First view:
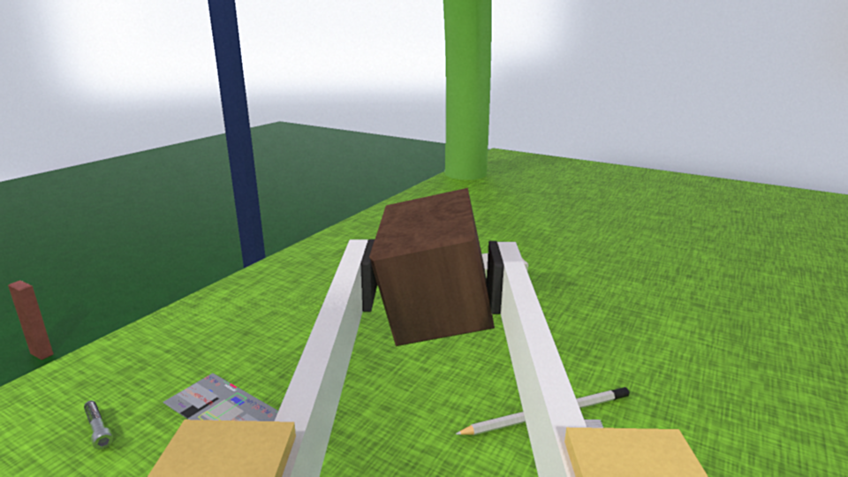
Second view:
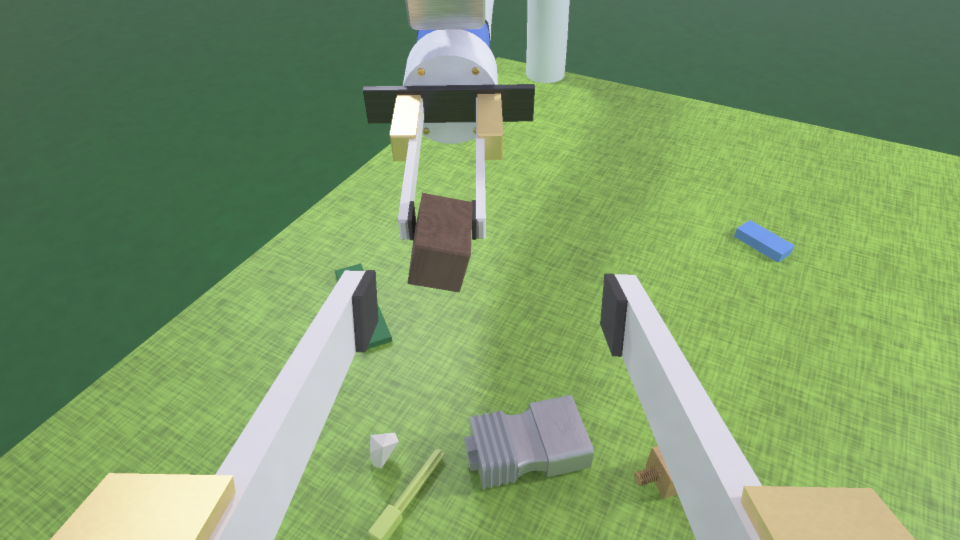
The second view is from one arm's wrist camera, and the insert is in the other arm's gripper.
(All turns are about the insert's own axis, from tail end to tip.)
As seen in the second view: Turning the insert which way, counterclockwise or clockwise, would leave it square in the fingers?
Counterclockwise
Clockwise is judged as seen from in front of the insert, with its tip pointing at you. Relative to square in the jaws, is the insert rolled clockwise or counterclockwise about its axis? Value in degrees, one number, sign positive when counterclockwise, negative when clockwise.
-13.6
